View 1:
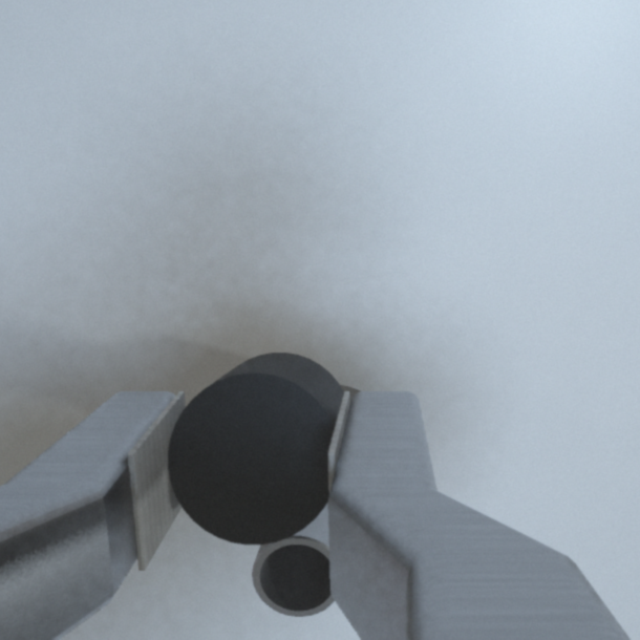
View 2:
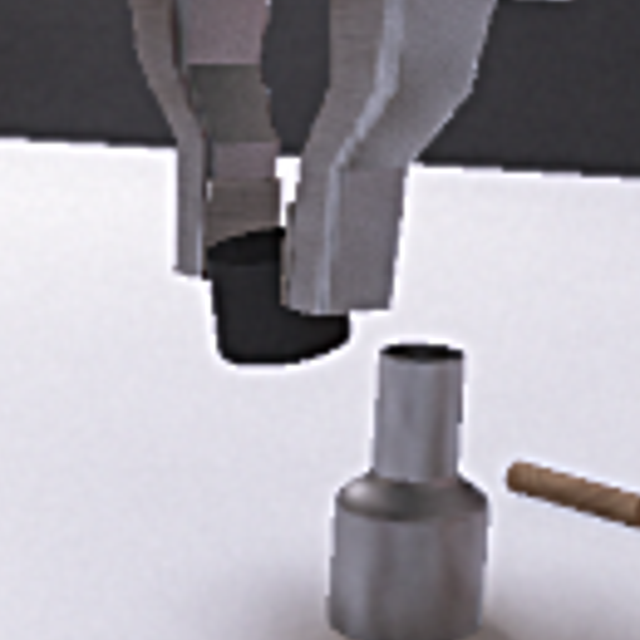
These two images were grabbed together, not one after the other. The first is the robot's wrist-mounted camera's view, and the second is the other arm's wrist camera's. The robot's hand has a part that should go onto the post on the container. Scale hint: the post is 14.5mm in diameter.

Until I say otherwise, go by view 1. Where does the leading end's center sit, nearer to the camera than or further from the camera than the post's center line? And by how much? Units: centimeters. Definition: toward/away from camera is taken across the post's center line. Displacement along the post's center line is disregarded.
nearer, 2.66 cm
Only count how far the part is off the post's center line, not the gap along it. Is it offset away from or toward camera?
Toward
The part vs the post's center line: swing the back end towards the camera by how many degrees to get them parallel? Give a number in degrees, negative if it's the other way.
-11
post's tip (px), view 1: (297, 578)
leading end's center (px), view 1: (279, 423)
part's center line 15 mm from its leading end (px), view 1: (255, 456)
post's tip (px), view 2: (422, 351)
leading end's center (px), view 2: (285, 343)
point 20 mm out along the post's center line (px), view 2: (430, 232)
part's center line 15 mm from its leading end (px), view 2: (274, 250)
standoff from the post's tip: 0.44 cm
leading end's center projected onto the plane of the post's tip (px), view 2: (283, 372)
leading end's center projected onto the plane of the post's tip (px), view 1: (285, 410)
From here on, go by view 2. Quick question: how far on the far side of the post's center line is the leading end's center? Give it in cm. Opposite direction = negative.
-1.82
